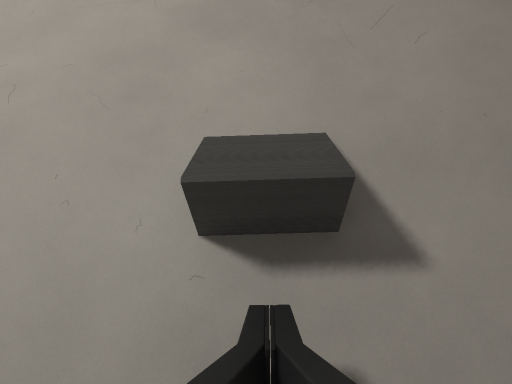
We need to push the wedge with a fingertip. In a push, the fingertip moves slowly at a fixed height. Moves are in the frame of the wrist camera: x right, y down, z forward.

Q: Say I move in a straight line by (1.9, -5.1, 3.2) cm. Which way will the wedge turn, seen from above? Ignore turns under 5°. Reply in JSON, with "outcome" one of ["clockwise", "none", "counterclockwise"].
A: {"outcome": "counterclockwise"}

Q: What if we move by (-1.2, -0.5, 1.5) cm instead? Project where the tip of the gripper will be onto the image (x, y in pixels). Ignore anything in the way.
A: (228, 299)

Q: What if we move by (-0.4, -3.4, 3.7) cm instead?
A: (255, 203)
